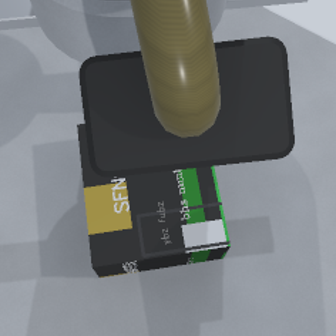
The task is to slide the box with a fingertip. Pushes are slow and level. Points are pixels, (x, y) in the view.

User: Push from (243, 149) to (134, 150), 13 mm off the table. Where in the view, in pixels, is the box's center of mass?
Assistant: (150, 192)

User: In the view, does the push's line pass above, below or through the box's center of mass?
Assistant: Above it

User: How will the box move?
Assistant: It slides, and turns counterclockwise by about 35° (seen from above).
